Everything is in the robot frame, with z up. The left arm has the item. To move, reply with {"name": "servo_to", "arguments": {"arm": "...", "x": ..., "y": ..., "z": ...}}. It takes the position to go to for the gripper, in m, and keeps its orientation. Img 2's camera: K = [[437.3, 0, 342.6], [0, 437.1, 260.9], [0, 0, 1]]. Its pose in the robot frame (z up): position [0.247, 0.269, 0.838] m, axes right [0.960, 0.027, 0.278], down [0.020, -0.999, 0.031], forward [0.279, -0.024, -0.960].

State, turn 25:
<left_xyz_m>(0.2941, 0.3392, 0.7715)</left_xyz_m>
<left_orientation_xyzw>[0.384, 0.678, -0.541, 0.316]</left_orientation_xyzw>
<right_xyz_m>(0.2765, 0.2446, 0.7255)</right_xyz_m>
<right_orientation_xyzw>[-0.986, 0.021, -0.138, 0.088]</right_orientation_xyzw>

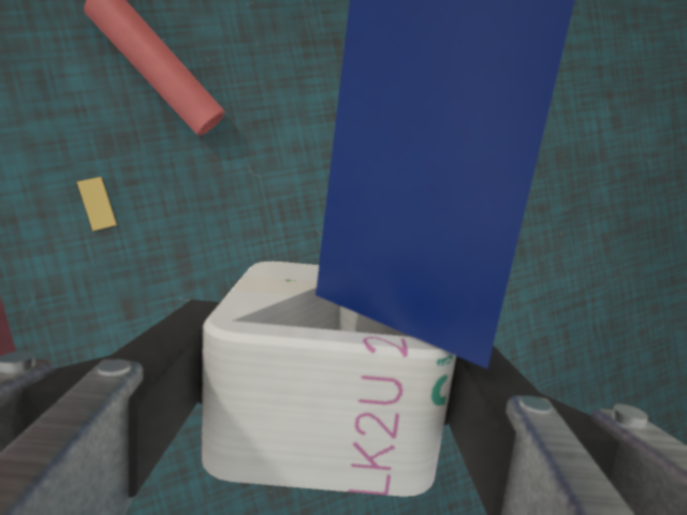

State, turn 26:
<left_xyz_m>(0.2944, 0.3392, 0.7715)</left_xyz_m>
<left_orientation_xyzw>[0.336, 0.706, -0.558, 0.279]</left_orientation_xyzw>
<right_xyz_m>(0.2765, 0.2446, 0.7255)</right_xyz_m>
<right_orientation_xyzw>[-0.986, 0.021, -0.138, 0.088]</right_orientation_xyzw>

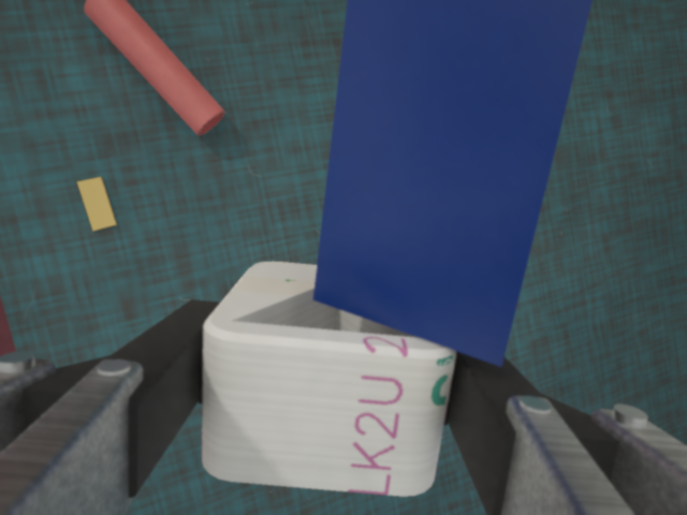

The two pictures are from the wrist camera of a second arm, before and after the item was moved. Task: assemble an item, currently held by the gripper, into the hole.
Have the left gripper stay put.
{"name": "servo_to", "arguments": {"arm": "left", "x": 0.2944, "y": 0.3392, "z": 0.7715}}

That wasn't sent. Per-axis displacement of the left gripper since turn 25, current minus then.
(0.0003, 0.0000, 0.0000)

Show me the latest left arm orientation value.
[0.336, 0.706, -0.558, 0.279]
